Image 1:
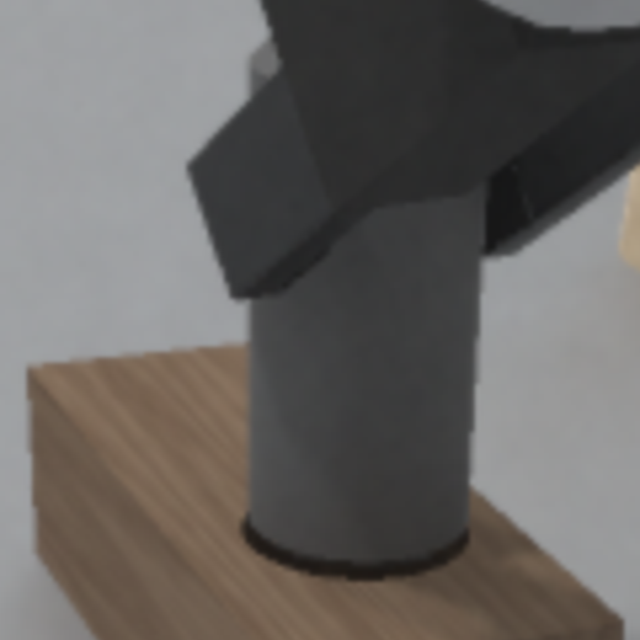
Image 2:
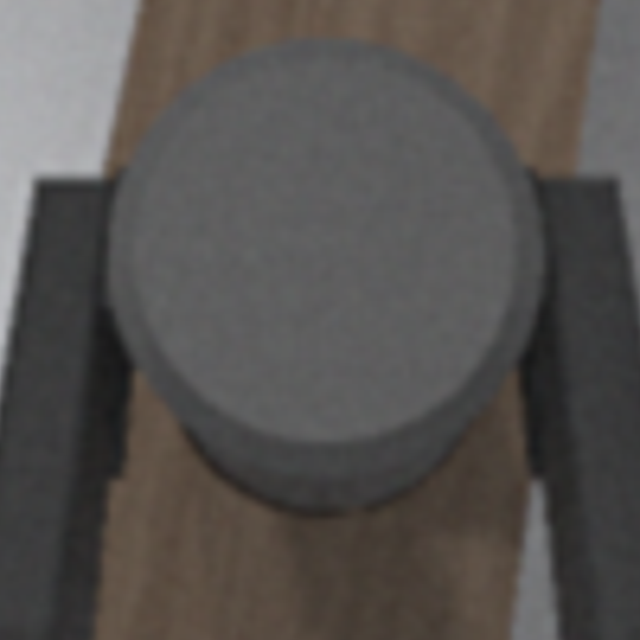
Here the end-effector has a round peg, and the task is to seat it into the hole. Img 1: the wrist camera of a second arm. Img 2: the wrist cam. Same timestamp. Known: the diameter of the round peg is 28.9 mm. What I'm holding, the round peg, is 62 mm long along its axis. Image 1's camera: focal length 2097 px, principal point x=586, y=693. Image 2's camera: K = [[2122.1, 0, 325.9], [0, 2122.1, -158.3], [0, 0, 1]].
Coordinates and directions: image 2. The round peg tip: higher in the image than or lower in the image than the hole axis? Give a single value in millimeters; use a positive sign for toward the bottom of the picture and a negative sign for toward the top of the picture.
-0.1

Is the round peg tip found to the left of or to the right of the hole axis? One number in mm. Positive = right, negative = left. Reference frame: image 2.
0.4
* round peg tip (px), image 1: x=358, y=526
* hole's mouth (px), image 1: x=356, y=529
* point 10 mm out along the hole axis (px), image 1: x=358, y=459
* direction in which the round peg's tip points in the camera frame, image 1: [-0.08, 0.87, 0.49]
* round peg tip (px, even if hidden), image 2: x=328, y=347
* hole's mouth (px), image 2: x=324, y=349
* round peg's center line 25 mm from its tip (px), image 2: x=327, y=314
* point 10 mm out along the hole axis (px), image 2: x=323, y=337
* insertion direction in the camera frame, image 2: [0.00, 0.33, 0.94]
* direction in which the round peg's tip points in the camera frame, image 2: [0.00, 0.33, 0.94]
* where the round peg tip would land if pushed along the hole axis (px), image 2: x=328, y=347
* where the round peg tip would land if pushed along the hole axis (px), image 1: x=358, y=528
